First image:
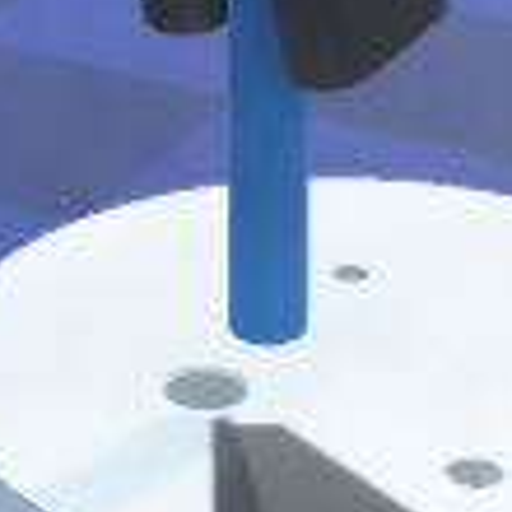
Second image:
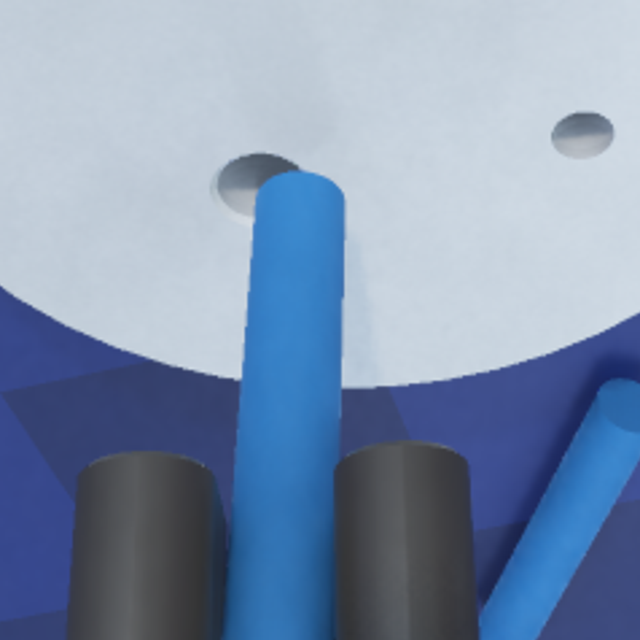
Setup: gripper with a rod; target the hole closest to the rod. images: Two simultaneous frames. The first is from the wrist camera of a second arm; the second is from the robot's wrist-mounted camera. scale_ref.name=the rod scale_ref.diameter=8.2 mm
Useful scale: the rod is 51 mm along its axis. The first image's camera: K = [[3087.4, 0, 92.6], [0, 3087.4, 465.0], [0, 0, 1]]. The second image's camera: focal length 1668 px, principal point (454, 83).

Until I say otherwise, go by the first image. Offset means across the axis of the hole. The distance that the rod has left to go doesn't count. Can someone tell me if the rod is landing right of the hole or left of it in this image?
It's landing right of it.
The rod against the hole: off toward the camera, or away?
away
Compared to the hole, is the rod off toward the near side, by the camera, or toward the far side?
Toward the far side, 1.0 mm.
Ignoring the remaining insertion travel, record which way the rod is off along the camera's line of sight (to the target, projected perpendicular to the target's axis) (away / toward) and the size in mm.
Away, 1.0 mm
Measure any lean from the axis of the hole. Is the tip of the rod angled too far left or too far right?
Too far right
